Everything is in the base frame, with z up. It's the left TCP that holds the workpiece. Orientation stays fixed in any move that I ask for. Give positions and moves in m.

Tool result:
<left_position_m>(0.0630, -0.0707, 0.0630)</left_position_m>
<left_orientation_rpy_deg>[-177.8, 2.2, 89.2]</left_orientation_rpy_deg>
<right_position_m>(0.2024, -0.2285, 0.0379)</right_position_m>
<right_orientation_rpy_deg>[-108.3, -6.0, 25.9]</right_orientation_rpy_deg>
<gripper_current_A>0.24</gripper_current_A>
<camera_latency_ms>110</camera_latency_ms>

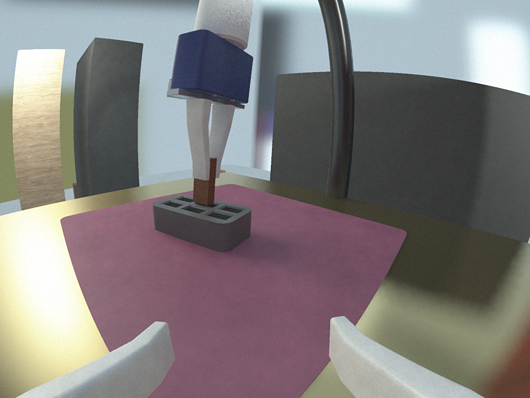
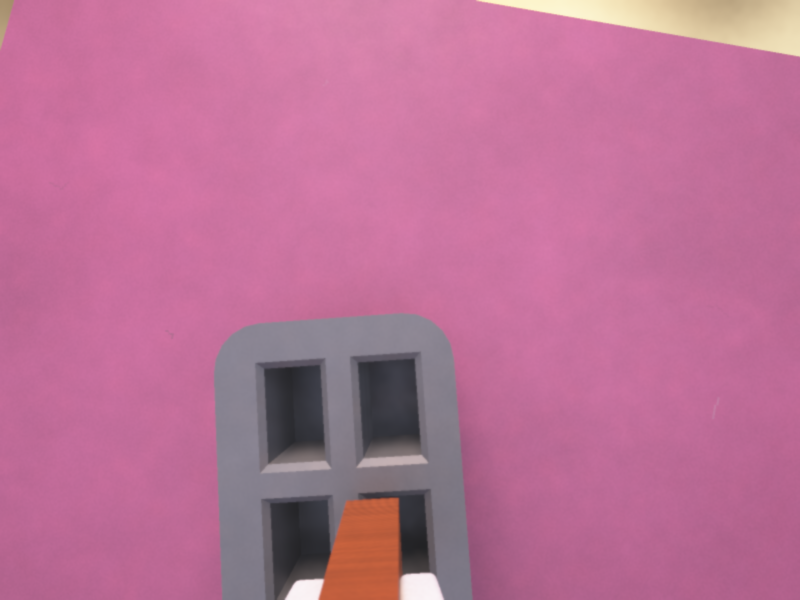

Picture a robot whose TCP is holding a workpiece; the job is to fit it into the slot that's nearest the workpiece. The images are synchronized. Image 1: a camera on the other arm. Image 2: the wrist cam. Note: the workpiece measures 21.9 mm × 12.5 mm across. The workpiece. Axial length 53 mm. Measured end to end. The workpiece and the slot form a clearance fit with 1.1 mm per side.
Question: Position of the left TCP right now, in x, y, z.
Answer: (0.0630, -0.0707, 0.0630)
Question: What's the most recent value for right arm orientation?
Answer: [-108.3, -6.0, 25.9]
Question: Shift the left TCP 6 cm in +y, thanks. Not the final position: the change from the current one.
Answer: (0.0000, 0.0600, 0.0000)
